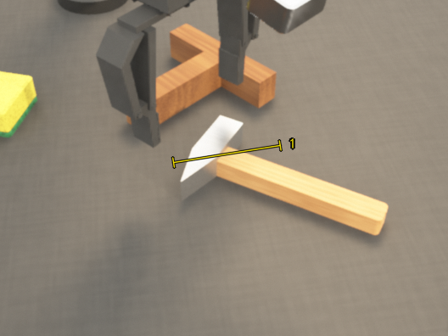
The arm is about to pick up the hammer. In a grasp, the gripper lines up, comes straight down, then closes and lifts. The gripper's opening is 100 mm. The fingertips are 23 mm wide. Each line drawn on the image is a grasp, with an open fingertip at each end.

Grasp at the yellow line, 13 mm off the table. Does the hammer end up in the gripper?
Yes
